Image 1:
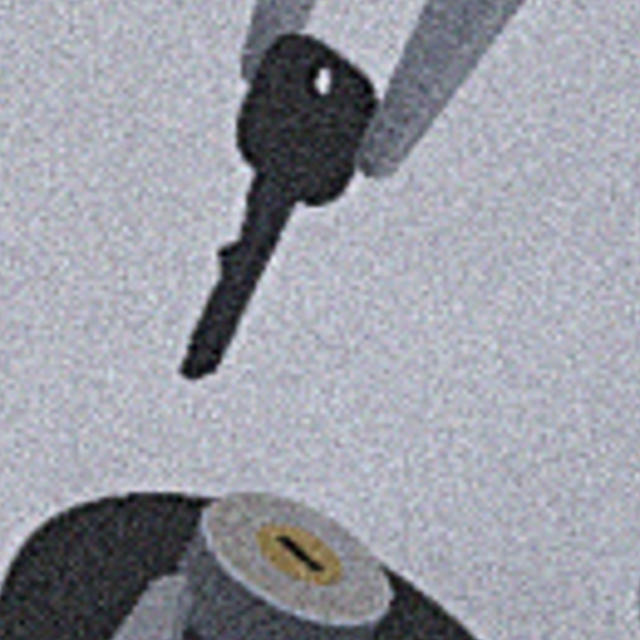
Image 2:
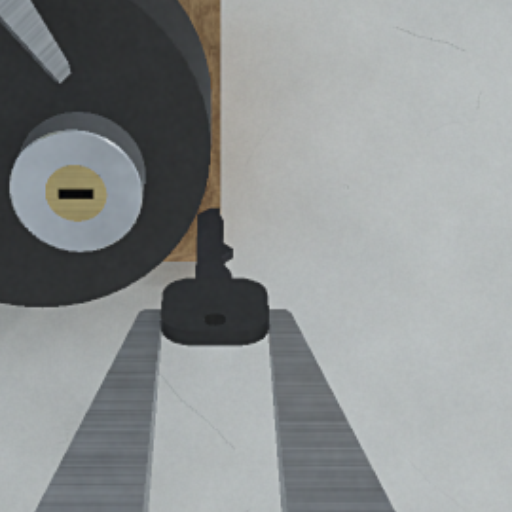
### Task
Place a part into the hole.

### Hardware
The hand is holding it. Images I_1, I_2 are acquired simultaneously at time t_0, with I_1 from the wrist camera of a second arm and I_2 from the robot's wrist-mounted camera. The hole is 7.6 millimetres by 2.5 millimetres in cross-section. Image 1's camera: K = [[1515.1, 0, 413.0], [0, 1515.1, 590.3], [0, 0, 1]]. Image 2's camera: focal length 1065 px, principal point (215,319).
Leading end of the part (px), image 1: (187,376)
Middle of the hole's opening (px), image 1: (300,554)
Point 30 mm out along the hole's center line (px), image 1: (397,374)
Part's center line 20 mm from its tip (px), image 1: (243,254)
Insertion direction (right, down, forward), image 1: [-0.45, 0.75, 0.48]
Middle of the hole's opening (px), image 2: (75,193)
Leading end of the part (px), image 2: (215,212)
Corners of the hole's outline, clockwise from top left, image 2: (57,188), (93,188), (94,198), (58,198)
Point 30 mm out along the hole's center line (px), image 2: (58,259)
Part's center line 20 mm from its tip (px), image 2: (215,257)
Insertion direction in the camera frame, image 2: [0.00, -0.51, 0.86]
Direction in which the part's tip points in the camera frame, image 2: [0.00, -0.51, 0.86]
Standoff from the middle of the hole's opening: 8.6 mm
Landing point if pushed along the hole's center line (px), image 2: (215,194)
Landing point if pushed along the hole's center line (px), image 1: (164,425)
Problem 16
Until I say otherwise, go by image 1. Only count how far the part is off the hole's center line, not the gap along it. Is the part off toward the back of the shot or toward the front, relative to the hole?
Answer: Toward the back
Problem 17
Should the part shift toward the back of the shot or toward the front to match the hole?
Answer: Toward the front
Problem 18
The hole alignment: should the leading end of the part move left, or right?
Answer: Right
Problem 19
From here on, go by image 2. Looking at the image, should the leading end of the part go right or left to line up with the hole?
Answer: Left
